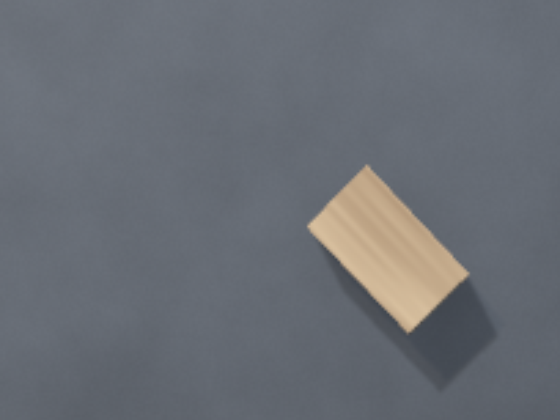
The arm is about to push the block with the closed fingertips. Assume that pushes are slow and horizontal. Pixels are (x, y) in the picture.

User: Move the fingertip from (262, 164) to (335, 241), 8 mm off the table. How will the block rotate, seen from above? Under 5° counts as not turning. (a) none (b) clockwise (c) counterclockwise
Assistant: c
